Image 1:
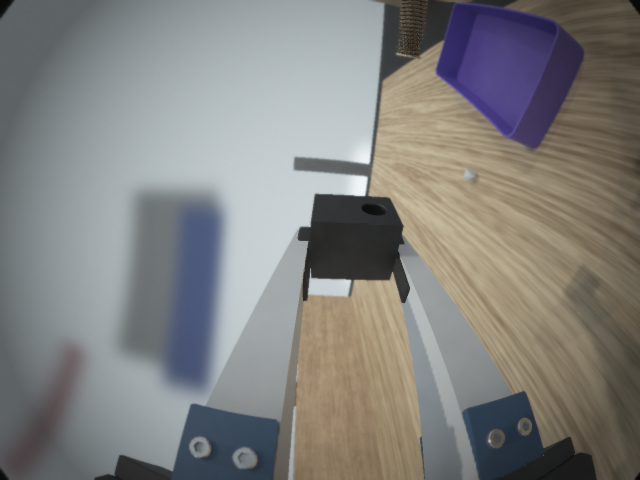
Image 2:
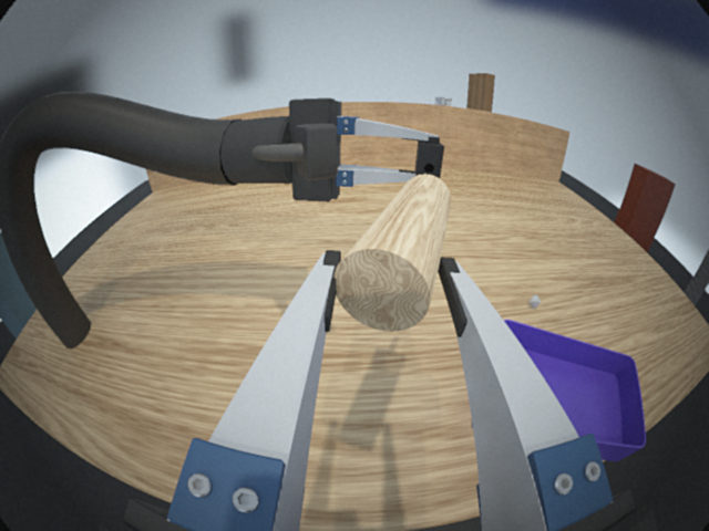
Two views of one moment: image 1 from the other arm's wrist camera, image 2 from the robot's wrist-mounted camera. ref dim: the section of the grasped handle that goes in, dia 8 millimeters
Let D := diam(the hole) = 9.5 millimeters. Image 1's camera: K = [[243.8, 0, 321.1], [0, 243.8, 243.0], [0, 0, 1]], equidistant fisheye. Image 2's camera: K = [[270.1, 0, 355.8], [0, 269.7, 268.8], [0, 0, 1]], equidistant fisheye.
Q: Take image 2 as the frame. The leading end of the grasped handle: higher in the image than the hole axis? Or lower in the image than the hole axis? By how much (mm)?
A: 4.8 mm lower
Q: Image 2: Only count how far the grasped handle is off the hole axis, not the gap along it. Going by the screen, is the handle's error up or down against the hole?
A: The error is down on the screen.
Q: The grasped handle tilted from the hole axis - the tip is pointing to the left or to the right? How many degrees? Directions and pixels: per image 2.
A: 13° right
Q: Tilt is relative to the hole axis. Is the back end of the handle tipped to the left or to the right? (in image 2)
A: left
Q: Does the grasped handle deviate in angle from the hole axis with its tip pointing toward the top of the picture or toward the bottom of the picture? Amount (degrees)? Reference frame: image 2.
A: 1° down
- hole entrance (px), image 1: [374, 208]
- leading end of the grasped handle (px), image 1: [408, 56]
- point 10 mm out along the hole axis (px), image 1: [377, 184]
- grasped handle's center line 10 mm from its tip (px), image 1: [411, 26]
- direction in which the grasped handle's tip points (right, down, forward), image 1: [0.00, 0.67, 0.74]
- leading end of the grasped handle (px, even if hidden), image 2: [430, 189]
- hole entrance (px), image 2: [429, 168]
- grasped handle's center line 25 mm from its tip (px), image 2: [425, 199]
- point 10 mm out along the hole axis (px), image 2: [430, 170]
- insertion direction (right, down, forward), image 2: [0.15, -0.56, 0.82]
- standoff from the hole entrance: 55.5 mm
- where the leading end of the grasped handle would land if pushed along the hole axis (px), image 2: [424, 172]
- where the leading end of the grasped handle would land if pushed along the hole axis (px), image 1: [389, 214]
